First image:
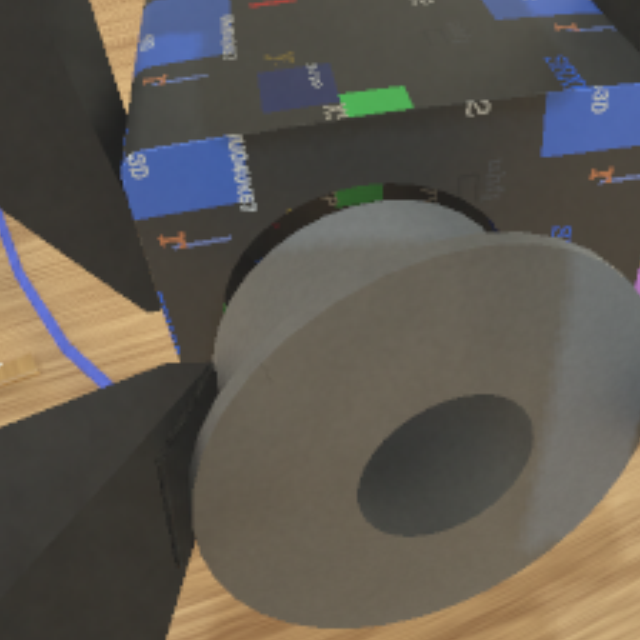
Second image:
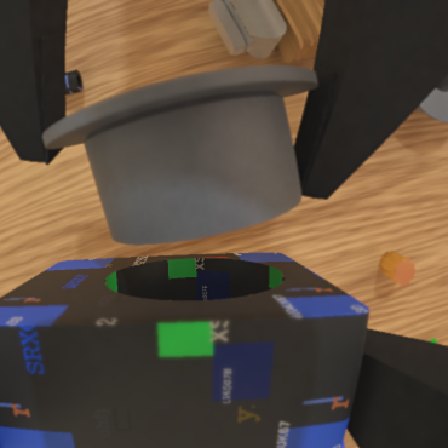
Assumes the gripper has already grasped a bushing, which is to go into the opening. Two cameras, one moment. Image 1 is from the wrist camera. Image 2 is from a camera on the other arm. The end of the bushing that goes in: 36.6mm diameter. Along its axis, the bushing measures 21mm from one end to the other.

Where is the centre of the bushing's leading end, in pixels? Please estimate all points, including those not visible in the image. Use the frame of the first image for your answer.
(371, 344)

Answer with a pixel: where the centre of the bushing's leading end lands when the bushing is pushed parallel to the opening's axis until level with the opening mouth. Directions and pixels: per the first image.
(351, 263)

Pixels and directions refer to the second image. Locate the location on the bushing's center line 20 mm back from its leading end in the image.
(179, 106)

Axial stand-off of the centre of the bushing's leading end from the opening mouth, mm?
14.1 mm

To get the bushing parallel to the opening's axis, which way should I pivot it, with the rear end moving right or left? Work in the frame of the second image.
Right

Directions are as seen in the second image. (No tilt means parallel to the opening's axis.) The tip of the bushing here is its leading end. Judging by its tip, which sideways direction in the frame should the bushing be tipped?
Left

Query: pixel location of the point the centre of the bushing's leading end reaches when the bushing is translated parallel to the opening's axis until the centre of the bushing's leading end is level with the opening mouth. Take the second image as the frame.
(207, 282)

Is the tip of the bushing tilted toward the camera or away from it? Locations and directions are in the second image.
away

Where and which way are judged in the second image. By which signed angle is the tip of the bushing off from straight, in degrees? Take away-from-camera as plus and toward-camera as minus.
+9°

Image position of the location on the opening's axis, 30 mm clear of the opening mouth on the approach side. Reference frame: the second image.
(188, 134)

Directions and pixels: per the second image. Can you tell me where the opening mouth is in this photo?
(194, 274)

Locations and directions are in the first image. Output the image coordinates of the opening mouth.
(371, 303)

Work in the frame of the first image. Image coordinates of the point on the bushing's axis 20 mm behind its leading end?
(444, 463)

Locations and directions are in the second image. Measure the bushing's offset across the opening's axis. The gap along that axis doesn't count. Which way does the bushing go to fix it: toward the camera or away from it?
Away from the camera, 7.5 mm.

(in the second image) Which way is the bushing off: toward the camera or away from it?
Toward the camera, 7.5 mm.

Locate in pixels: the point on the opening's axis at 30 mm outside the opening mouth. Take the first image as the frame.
(420, 493)

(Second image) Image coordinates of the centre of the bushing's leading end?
(205, 210)

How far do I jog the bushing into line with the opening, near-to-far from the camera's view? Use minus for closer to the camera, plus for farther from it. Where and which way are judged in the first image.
+7.8 mm

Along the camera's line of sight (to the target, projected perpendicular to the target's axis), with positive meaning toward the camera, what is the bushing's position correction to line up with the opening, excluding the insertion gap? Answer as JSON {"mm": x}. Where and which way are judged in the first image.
{"mm": -7.8}
